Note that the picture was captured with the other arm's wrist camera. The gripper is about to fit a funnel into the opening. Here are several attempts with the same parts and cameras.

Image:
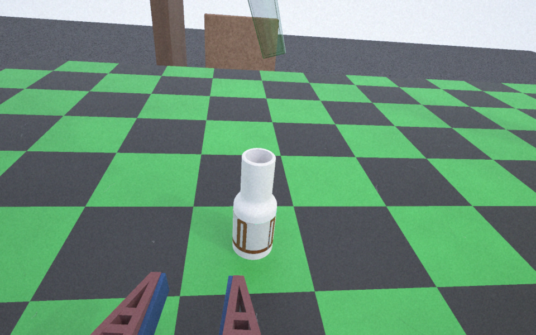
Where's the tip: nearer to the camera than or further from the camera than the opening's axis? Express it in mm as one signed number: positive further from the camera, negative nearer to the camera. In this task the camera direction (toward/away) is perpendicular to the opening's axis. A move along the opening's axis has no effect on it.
+2.7

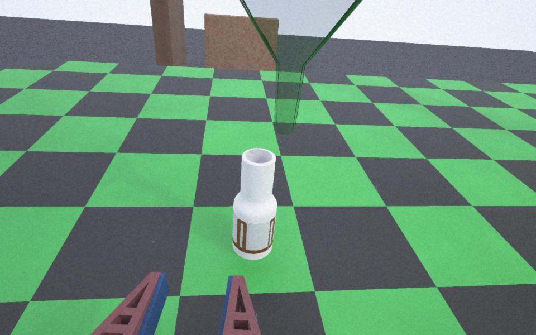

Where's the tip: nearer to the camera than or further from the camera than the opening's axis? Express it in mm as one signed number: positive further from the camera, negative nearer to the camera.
+1.5

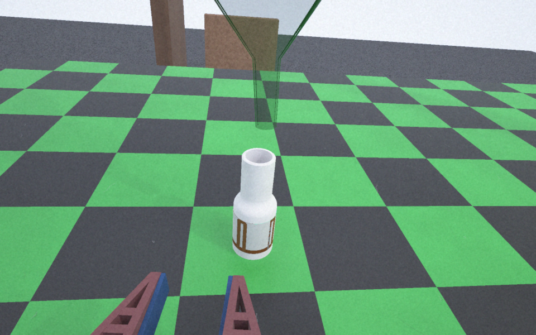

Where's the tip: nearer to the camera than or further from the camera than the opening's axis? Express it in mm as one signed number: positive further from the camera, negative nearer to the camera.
+2.3

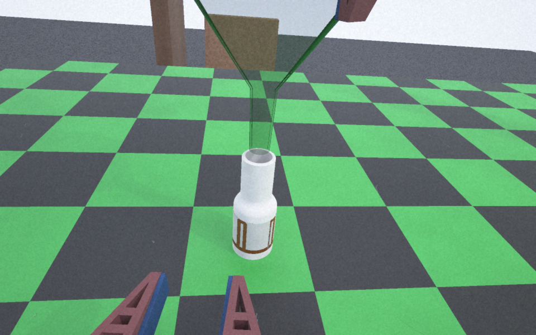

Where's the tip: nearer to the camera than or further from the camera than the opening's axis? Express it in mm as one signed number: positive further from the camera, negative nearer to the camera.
0.0

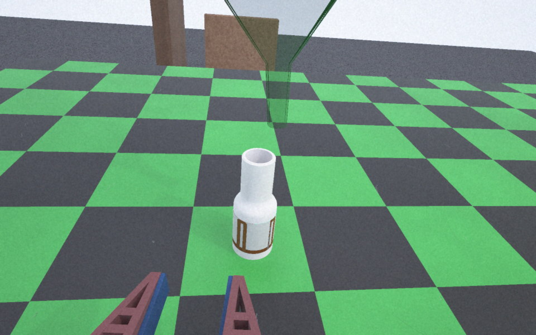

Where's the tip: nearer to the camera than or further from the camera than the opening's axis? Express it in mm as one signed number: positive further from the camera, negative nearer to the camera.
+12.7

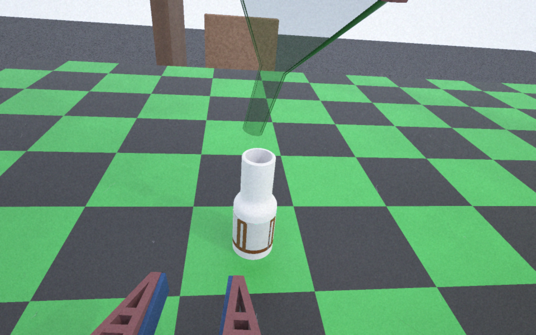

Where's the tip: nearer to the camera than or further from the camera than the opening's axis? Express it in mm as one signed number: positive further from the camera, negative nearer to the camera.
+3.1

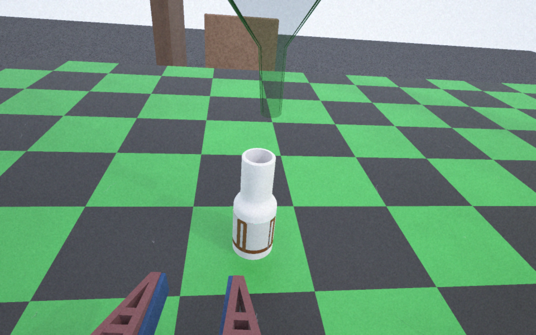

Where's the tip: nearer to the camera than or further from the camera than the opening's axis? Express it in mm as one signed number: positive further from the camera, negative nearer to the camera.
+6.2

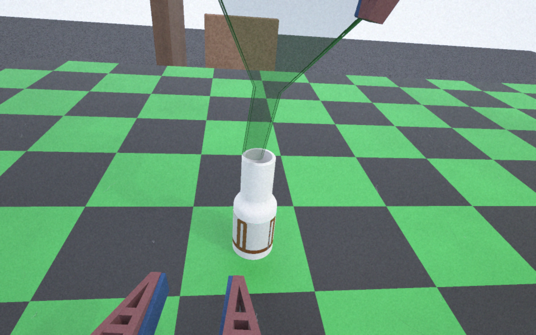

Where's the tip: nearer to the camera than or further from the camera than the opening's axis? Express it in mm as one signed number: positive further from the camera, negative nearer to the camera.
-6.8
